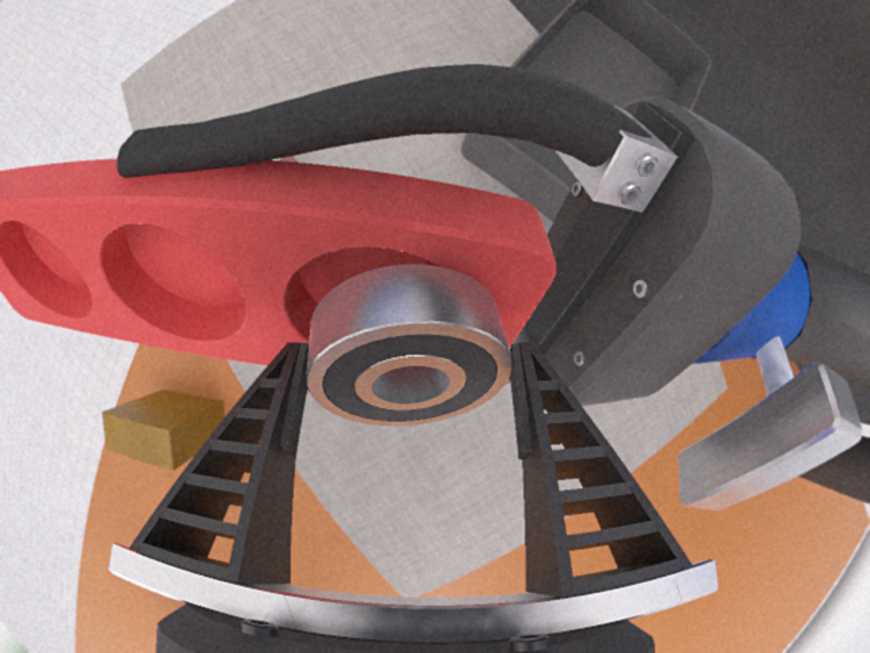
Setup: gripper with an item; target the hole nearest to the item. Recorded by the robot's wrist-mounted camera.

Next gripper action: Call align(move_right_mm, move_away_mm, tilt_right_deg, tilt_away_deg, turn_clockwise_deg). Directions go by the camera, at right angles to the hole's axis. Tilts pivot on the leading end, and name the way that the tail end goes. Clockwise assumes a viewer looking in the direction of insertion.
align(-6.8, 0.4, -7, 1, 0)
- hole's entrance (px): (376, 319)
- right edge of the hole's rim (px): (467, 327)
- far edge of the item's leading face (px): (399, 380)
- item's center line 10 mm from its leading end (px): (409, 373)
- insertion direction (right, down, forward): [0.00, -0.80, 0.60]
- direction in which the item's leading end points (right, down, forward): [-0.13, -0.79, 0.60]
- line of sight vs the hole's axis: 52.4 deg
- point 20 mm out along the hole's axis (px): (367, 399)
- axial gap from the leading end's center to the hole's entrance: 4 mm
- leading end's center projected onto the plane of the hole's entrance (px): (406, 320)
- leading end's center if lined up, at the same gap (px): (374, 332)
